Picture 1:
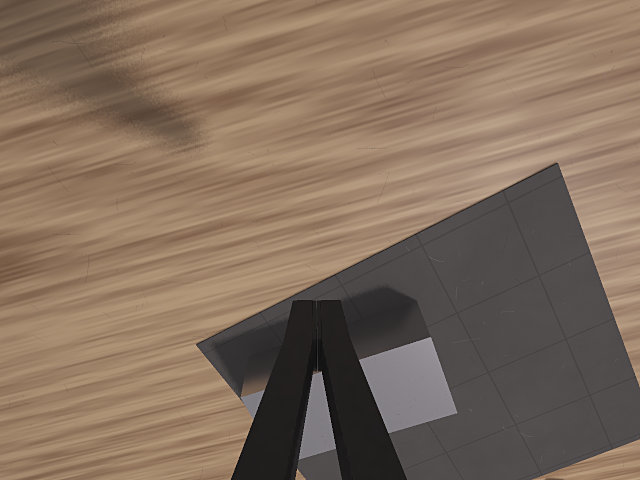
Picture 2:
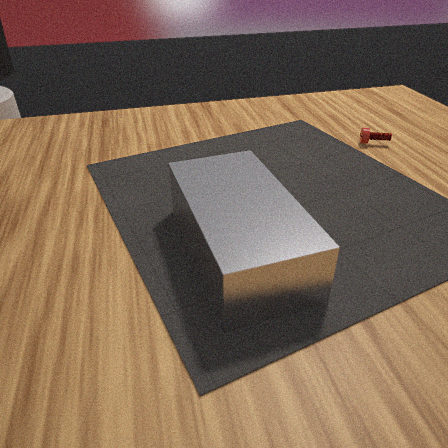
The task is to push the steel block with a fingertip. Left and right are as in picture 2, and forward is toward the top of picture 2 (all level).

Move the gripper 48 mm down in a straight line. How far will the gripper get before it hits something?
All the way
